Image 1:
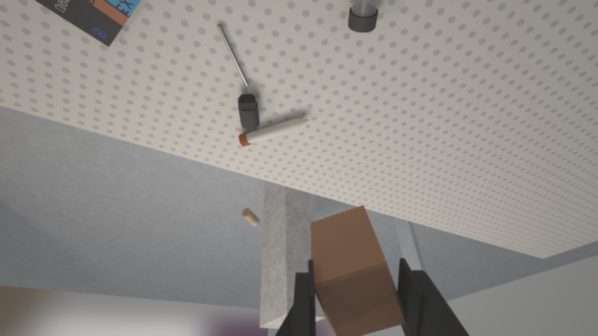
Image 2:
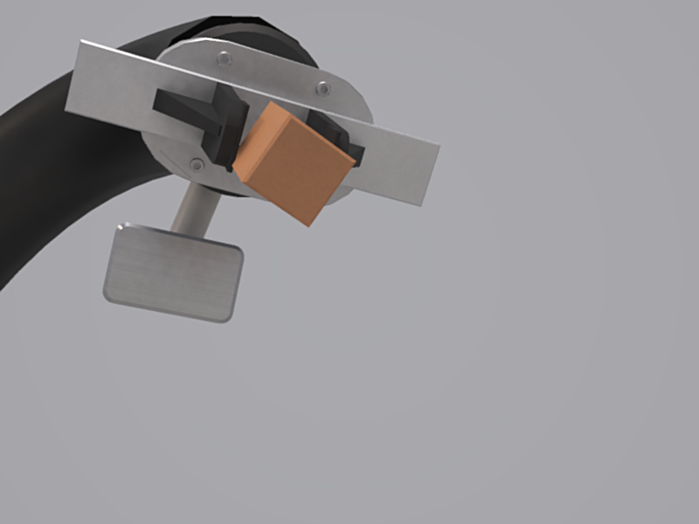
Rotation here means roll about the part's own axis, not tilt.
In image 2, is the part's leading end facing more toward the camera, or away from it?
Toward

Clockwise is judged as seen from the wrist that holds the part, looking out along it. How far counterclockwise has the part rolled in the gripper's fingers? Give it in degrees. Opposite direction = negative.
+20
